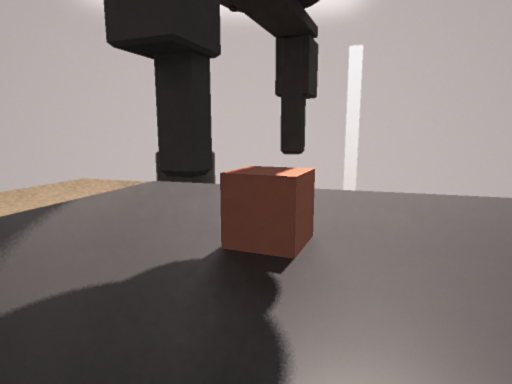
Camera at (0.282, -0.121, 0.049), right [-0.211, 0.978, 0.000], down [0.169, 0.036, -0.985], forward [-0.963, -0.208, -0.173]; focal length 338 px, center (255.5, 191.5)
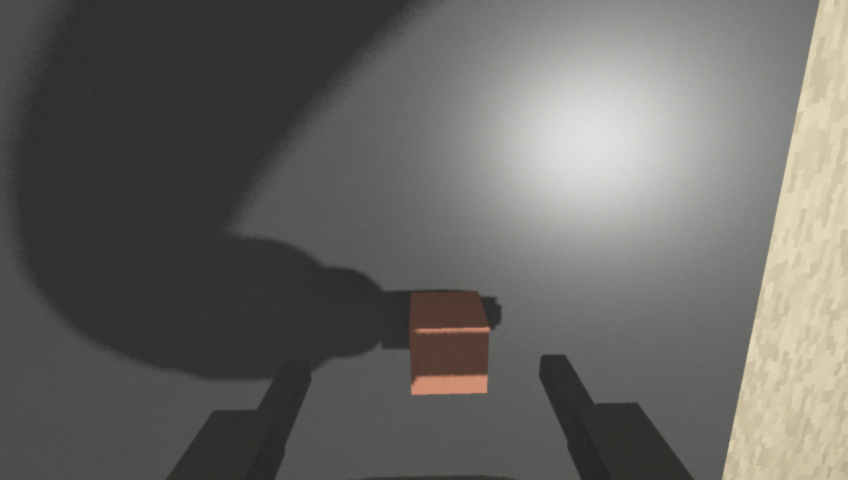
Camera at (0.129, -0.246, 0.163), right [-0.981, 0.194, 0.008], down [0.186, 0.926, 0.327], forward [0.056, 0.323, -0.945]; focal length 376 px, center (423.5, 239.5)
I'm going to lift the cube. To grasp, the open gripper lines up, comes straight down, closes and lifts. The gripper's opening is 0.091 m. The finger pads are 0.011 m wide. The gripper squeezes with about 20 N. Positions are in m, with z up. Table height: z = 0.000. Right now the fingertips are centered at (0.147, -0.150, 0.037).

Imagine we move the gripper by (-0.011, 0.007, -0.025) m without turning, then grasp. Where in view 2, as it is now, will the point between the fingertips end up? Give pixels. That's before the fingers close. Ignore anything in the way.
(450, 339)

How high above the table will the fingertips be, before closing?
0.012 m

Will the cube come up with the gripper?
Yes.

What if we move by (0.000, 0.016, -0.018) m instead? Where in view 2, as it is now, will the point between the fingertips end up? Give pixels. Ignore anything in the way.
(431, 368)

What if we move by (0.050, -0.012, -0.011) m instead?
(303, 346)

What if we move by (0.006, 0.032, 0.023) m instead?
(425, 477)

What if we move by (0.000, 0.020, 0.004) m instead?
(434, 412)

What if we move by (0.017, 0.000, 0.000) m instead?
(384, 372)
